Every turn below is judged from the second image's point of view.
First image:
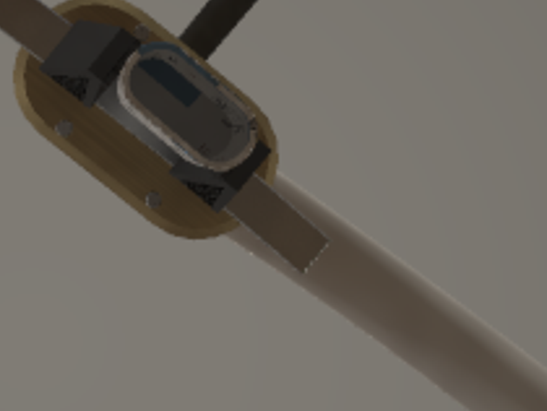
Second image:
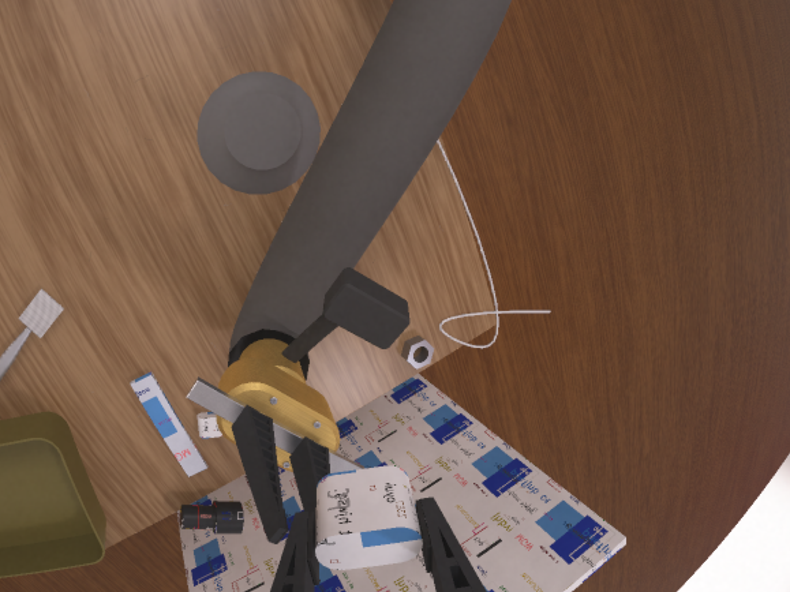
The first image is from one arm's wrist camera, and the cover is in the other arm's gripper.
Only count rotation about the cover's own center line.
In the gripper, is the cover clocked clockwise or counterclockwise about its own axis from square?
counterclockwise
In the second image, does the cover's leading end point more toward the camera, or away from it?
away
